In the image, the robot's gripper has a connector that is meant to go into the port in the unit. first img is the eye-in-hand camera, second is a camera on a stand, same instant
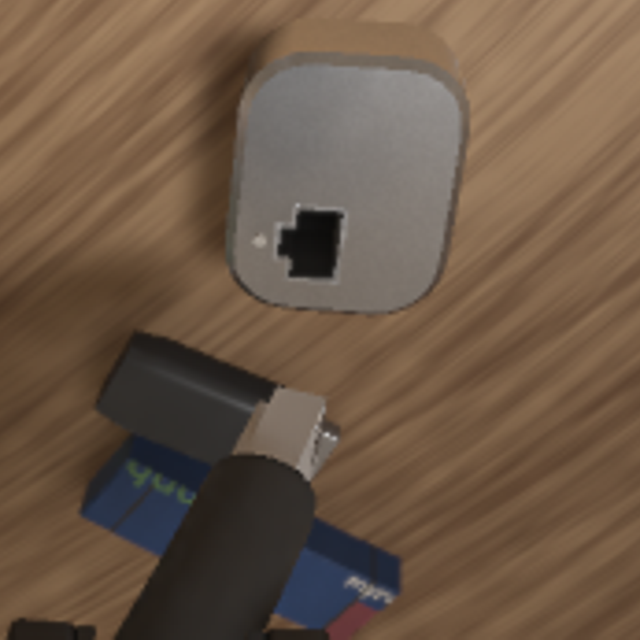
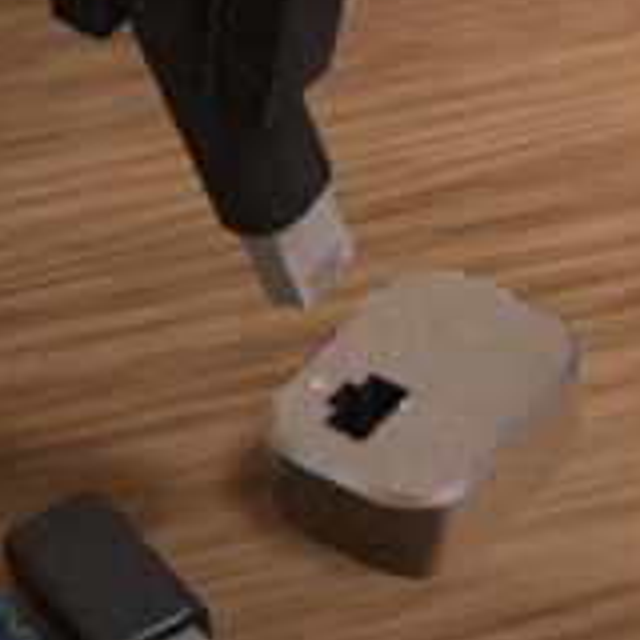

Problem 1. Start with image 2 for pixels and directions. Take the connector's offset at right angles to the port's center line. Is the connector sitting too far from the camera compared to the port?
No
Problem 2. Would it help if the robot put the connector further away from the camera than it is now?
Yes
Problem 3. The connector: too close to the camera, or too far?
Too close
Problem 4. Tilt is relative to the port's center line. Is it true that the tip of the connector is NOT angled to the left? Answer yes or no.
yes
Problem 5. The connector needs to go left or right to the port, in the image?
Right
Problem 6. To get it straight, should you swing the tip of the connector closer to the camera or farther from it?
farther
